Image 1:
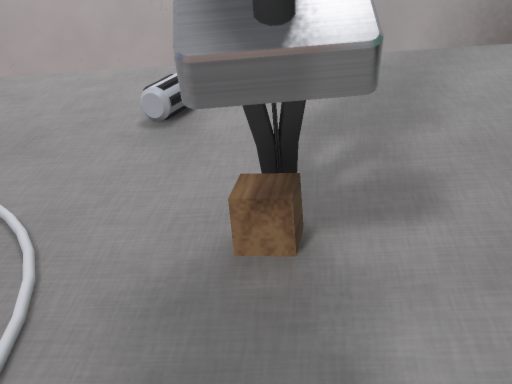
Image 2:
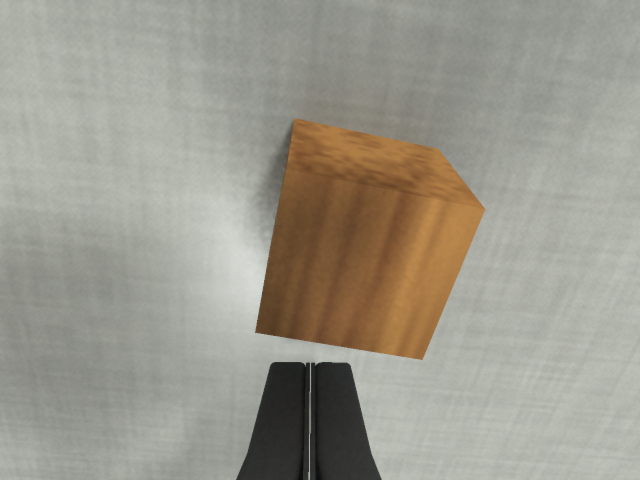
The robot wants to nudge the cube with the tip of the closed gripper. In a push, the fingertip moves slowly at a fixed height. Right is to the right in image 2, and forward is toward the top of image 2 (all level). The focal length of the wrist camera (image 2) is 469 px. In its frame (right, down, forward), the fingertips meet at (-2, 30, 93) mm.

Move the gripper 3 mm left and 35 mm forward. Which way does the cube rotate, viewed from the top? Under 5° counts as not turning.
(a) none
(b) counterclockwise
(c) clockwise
c
